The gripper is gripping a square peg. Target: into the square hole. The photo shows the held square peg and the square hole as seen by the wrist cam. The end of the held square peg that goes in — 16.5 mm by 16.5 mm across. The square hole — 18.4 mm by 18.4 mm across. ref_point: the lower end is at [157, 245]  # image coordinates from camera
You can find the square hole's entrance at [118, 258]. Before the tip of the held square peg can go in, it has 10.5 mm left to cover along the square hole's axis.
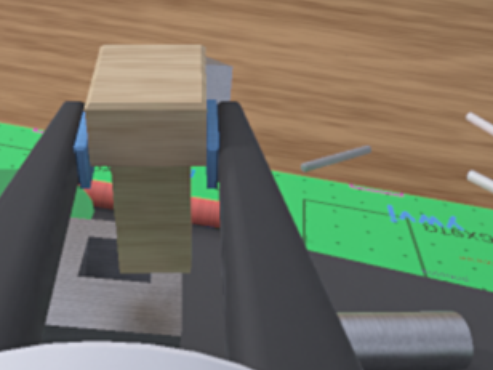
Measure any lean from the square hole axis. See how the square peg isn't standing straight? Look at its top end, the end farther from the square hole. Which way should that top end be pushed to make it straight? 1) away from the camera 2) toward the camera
1
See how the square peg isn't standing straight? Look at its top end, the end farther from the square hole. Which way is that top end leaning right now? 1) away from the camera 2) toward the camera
2
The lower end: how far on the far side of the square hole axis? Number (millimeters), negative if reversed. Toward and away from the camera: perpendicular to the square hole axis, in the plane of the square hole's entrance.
-9
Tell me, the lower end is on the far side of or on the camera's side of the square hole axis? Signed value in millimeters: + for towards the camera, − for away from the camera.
9
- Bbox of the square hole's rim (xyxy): [77, 236, 154, 283]
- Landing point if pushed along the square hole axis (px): [153, 282]
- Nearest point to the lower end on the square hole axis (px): [121, 222]
